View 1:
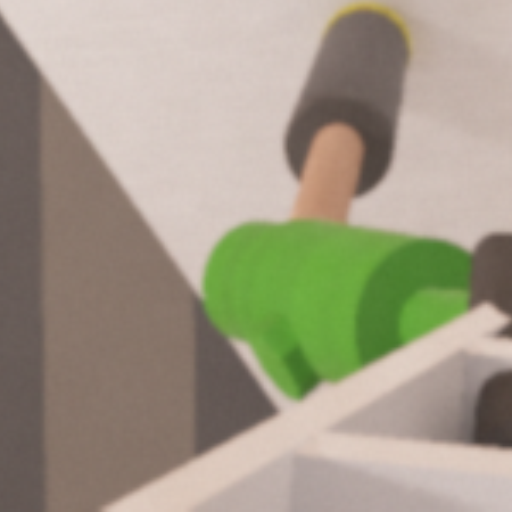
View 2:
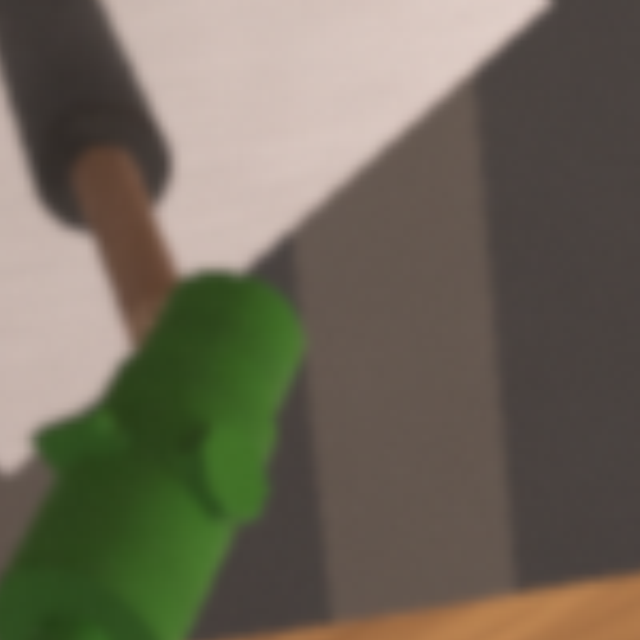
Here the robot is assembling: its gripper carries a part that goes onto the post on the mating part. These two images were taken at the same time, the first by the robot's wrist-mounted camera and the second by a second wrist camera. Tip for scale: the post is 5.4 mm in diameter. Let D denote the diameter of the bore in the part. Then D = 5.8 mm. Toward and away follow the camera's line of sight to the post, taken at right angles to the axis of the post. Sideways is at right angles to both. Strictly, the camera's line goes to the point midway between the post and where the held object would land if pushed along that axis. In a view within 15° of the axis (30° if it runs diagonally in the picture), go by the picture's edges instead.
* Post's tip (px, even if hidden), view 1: [311, 245]
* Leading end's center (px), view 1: [255, 280]
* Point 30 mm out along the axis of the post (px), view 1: [273, 382]
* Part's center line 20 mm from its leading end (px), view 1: [357, 306]
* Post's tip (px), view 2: [165, 335]
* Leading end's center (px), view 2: [234, 324]
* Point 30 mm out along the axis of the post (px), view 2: [245, 546]
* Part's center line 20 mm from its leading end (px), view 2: [138, 516]
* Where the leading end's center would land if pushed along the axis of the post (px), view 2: [224, 302]
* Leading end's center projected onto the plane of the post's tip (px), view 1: [260, 265]
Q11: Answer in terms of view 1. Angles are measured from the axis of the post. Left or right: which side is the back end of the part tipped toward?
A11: Right
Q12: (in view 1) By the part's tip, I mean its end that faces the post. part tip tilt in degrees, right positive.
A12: -24
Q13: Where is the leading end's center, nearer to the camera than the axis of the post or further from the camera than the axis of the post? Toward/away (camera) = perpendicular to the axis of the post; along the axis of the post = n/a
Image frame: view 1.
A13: Further
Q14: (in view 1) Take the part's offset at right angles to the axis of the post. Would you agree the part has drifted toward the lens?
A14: No
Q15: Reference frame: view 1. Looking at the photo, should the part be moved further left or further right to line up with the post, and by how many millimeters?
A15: Further right, 4 mm
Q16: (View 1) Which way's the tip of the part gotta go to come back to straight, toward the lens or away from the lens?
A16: Toward
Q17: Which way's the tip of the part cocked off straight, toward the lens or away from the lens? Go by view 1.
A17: Away
